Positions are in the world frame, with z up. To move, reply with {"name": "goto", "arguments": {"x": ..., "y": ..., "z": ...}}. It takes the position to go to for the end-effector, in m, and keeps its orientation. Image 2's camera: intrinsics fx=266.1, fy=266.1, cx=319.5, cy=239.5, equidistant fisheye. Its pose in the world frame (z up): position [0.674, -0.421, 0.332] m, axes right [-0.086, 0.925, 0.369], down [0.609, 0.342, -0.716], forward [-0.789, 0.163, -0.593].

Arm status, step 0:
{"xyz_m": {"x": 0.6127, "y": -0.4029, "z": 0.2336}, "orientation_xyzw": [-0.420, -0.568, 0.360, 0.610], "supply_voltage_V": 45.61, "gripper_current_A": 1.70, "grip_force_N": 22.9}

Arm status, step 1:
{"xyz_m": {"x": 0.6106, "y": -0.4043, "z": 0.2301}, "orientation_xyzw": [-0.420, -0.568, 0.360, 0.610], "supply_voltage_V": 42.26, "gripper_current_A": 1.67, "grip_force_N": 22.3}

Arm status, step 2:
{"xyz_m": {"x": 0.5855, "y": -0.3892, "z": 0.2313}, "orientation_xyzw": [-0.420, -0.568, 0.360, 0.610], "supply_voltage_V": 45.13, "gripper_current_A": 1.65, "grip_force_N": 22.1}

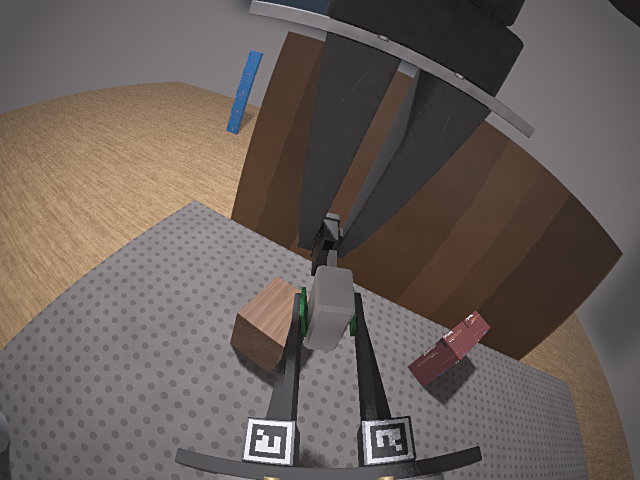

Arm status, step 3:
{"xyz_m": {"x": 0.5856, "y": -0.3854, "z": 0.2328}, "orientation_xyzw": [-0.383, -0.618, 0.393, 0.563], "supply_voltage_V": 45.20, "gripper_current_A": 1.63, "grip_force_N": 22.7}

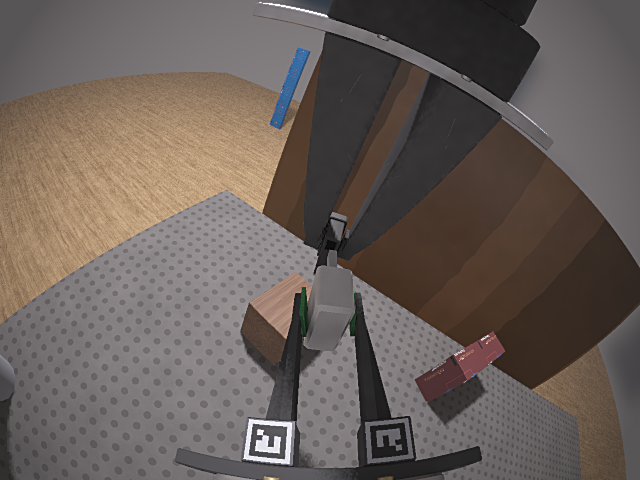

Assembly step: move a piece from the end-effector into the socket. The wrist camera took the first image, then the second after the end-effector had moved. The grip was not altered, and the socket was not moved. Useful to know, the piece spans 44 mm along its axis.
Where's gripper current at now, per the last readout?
1.63 A
